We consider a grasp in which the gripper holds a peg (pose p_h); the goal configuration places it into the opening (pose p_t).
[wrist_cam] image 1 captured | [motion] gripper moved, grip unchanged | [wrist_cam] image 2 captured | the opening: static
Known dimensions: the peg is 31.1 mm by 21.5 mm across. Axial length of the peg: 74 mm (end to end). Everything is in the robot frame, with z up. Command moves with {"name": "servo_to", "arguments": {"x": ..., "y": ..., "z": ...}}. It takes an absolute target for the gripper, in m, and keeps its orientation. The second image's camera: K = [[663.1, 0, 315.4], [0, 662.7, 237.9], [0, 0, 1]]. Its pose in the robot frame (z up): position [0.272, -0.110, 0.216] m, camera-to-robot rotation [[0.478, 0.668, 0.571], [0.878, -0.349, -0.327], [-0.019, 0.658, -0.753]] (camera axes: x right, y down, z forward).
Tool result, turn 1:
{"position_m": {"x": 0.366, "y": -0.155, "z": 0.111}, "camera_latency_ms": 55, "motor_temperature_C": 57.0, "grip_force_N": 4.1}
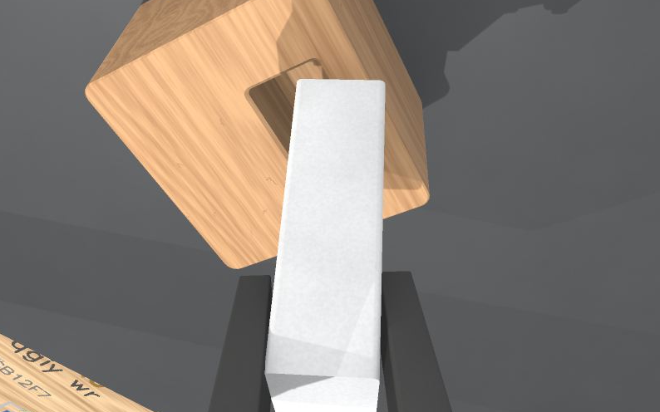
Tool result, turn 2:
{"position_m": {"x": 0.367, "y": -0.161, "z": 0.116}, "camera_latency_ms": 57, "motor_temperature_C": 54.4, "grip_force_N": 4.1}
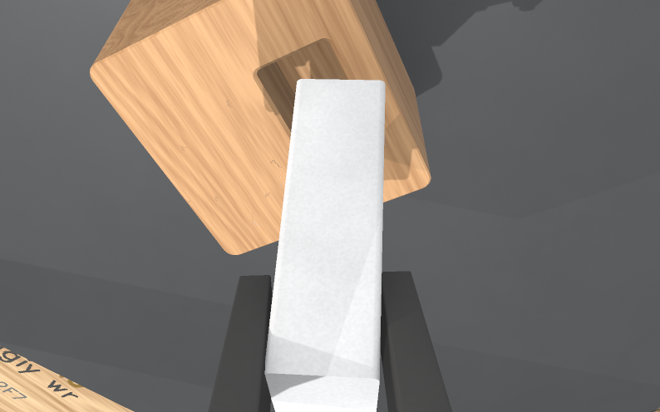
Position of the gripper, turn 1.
{"x": 0.366, "y": -0.155, "z": 0.111}

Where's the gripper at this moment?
{"x": 0.367, "y": -0.161, "z": 0.116}

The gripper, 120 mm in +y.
{"name": "servo_to", "arguments": {"x": 0.367, "y": -0.041, "z": 0.116}}
